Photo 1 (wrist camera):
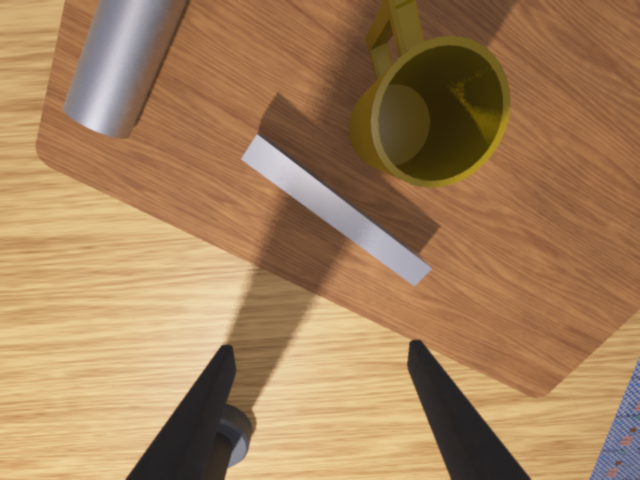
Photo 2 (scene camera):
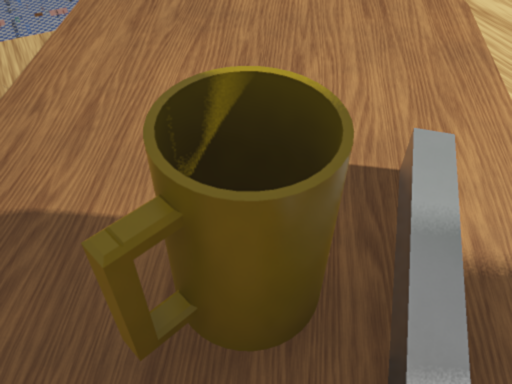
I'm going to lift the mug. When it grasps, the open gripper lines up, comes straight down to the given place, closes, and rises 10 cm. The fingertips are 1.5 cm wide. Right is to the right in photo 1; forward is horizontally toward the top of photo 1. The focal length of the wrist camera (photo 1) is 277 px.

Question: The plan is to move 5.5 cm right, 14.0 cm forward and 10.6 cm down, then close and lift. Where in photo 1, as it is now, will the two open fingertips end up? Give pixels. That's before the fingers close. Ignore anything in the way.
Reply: [357, 25] and [472, 22]

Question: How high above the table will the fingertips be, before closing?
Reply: 5.4 cm

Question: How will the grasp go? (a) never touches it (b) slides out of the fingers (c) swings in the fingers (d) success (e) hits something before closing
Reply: d
